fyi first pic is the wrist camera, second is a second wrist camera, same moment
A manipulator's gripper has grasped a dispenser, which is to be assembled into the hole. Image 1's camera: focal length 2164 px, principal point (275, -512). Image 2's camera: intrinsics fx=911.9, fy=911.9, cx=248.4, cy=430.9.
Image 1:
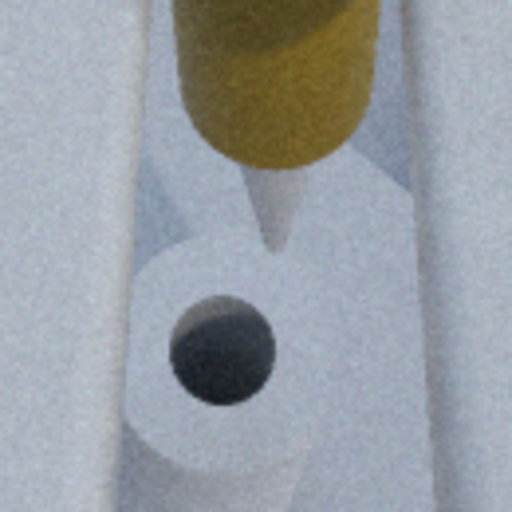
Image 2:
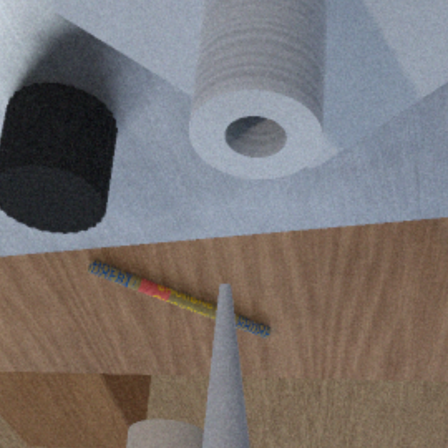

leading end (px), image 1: (275, 244)
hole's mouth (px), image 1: (222, 349)
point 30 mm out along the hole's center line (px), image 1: (240, 260)
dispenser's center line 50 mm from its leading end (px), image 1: (275, 32)
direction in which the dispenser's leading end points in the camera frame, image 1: [0.00, 0.60, 0.80]
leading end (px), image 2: (225, 286)
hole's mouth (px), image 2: (255, 137)
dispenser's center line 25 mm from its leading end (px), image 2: (225, 423)
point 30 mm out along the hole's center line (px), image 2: (244, 282)
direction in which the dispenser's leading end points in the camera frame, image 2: [-0.01, -0.93, 0.36]
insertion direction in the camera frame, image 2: [0.06, -0.93, 0.36]
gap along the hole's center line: 30.0 mm
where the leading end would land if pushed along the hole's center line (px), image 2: (237, 142)
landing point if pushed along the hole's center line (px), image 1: (253, 334)

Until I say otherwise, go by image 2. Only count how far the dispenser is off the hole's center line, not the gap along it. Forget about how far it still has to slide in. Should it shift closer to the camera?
Yes

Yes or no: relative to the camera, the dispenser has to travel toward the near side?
Yes

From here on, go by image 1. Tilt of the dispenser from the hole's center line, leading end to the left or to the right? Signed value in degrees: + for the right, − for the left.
4.4

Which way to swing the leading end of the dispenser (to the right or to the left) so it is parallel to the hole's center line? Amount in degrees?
left, 4.4°

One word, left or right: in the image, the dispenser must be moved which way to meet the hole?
left

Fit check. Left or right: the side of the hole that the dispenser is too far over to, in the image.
Right
